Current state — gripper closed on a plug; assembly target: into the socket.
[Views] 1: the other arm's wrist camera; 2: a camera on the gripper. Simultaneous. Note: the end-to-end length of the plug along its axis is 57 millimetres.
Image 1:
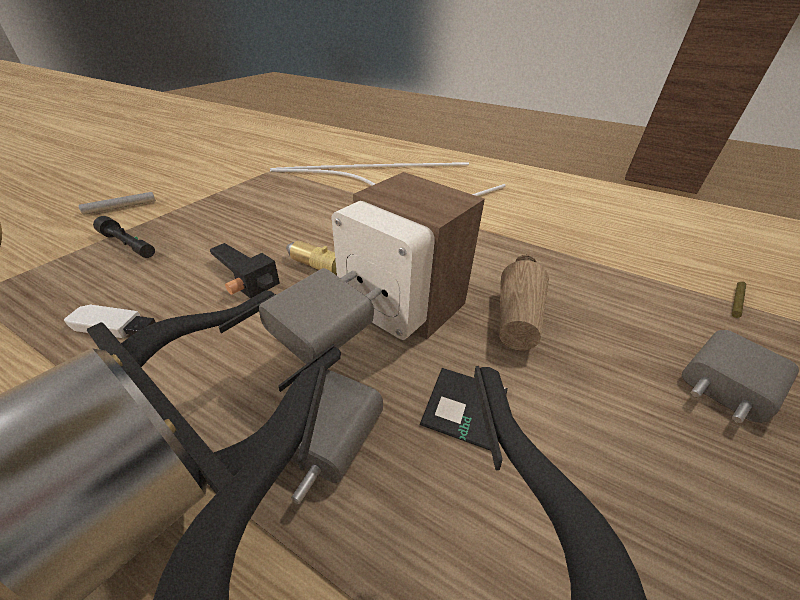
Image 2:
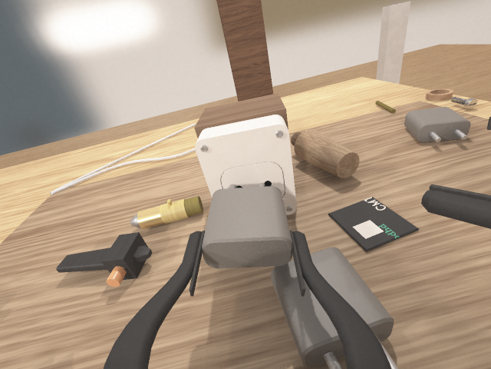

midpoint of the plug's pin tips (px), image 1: [366, 281]
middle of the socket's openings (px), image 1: [372, 286]
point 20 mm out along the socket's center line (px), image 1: [346, 303]
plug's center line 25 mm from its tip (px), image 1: [334, 303]
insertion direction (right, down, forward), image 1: [0.63, -0.48, 0.61]
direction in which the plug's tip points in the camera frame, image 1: [0.62, -0.49, 0.61]
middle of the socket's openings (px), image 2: [253, 186]
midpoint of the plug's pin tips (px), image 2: [247, 185]
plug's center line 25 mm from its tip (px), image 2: [247, 210]
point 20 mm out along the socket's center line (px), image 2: [254, 205]
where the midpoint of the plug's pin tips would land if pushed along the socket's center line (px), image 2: [247, 185]
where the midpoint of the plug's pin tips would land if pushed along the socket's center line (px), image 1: [366, 281]
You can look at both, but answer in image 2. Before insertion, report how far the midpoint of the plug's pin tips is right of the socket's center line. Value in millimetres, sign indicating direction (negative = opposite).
-4
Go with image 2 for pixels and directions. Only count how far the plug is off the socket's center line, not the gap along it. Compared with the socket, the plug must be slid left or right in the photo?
Right
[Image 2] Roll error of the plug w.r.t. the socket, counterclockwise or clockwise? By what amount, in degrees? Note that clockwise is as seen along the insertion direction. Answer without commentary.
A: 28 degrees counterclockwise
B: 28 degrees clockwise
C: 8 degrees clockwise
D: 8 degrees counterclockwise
C
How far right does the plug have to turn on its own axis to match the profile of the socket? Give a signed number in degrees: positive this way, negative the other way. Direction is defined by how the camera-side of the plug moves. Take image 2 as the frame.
-8
